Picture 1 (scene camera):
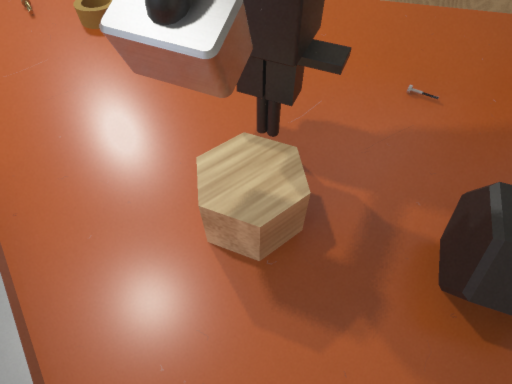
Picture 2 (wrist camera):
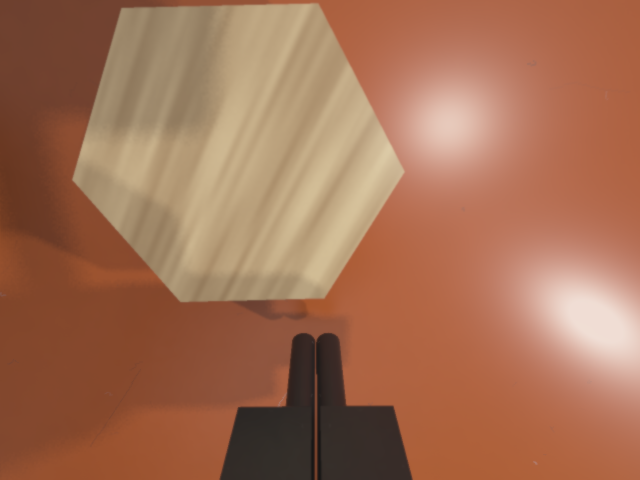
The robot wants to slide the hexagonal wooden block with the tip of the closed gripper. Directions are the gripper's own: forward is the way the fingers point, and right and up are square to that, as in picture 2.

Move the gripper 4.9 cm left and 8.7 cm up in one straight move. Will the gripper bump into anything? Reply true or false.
true

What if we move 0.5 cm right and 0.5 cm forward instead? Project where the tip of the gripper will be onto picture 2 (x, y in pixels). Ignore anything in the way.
[329, 332]

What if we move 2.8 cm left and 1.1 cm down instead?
[242, 364]

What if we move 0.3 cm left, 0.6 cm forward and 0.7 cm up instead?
[308, 316]
